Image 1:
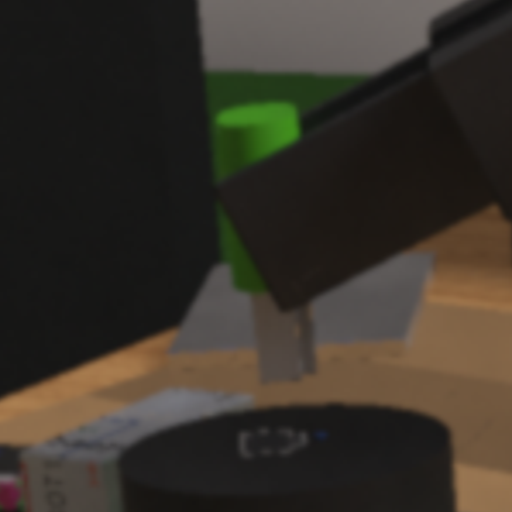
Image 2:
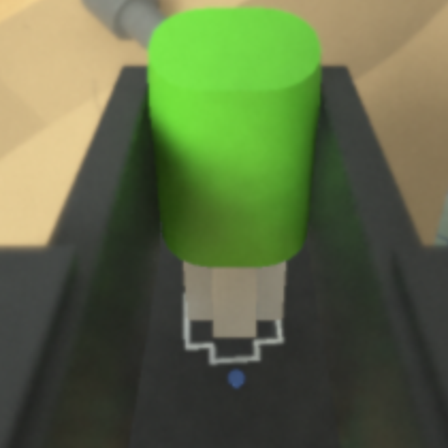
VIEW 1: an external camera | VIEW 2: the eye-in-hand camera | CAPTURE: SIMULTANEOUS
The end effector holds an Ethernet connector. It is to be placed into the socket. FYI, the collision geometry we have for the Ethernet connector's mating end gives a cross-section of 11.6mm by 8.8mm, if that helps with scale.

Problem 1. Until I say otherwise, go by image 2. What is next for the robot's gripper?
Roll the Ethernet connector 4 degrees counterclockwise, as seen from its upper end. Shift the Ethernet connector 3.4 mm away from the camera. Then guide it straight in.

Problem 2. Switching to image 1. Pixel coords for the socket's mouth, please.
(266, 442)

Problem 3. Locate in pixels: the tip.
(282, 373)

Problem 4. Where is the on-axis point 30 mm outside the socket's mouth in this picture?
(250, 257)

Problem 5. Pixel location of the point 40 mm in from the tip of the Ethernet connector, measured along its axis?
(256, 124)

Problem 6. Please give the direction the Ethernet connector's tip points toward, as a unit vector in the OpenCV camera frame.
[0.13, 0.95, 0.27]

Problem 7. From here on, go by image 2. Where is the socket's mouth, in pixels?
(232, 317)

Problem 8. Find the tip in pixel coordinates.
(234, 297)

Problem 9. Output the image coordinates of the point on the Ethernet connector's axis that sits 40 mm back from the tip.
(234, 58)

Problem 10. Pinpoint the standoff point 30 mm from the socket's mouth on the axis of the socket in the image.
(230, 177)

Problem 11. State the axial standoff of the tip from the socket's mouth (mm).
10.9 mm

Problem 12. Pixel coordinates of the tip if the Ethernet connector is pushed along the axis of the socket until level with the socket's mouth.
(235, 341)

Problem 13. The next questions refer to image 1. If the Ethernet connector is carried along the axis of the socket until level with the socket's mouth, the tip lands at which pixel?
(288, 440)

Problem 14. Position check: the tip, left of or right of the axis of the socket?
Right

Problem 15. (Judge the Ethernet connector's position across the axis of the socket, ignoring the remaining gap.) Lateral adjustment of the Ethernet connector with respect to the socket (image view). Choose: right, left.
Left
